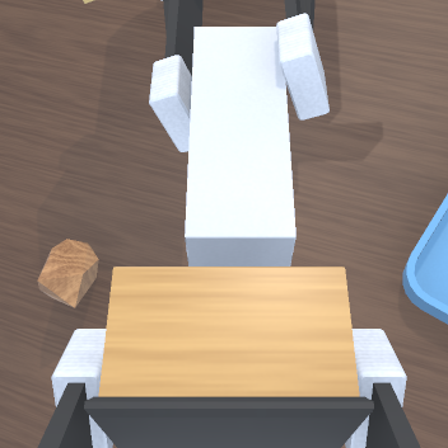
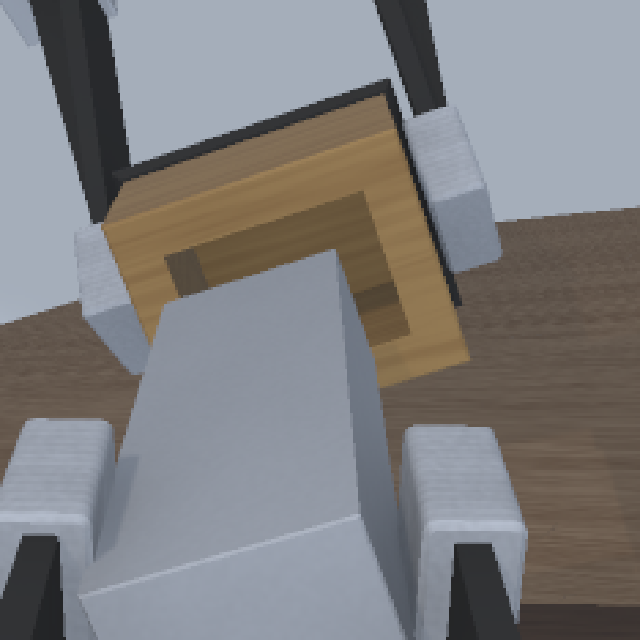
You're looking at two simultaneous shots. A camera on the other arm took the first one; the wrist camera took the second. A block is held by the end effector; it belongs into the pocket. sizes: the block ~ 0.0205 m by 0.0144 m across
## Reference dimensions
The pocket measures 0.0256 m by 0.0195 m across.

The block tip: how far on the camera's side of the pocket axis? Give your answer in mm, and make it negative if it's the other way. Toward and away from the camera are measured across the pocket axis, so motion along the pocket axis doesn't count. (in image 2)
-0.6
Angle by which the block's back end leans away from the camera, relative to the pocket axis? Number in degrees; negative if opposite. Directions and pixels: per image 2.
0
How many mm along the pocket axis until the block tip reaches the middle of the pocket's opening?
10.5 mm
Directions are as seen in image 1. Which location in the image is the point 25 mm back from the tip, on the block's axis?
(238, 157)
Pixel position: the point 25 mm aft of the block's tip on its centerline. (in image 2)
(264, 429)
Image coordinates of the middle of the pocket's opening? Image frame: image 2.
(288, 295)
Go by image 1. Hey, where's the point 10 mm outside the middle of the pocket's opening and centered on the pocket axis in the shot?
(229, 259)
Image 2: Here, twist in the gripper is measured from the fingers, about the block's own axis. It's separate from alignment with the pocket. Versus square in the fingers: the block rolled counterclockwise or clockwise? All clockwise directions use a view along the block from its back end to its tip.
counterclockwise
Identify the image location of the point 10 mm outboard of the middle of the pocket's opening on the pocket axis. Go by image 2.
(287, 325)
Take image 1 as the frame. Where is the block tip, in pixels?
(239, 256)
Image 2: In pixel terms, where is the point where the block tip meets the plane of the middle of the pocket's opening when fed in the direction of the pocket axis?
(272, 300)
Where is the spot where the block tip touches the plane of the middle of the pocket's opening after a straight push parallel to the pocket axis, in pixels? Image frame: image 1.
(240, 305)
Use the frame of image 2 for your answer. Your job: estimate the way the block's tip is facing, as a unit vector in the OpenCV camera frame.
[0.04, -0.31, 0.95]
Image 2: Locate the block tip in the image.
(270, 331)
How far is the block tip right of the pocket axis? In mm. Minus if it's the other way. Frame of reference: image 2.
-2.0
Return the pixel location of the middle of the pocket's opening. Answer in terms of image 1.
(229, 306)
